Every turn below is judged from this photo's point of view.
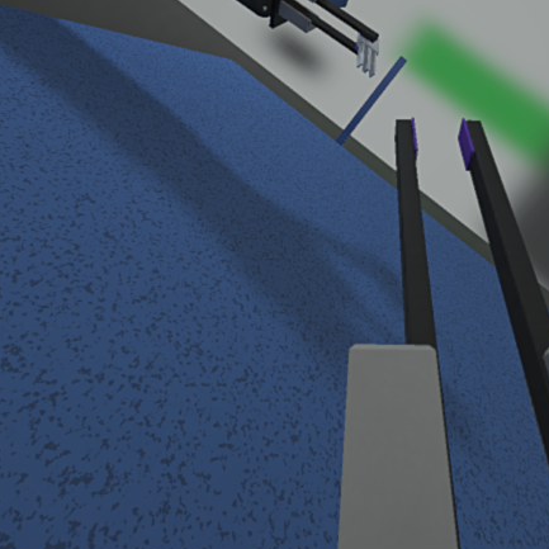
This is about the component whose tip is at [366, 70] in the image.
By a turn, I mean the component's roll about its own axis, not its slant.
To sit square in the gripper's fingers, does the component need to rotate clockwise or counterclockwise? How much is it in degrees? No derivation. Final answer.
26.8° counterclockwise
